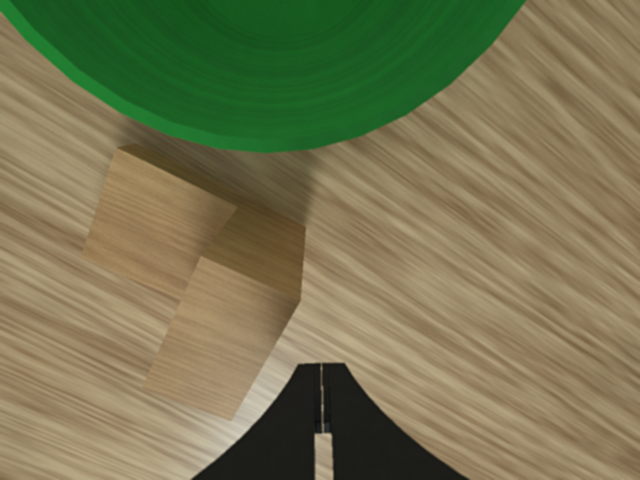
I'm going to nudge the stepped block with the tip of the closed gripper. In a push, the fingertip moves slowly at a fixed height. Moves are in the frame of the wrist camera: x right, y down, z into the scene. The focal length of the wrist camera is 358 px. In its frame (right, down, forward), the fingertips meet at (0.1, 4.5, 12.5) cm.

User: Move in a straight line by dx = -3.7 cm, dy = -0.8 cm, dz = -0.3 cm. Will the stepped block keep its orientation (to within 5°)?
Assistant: No.
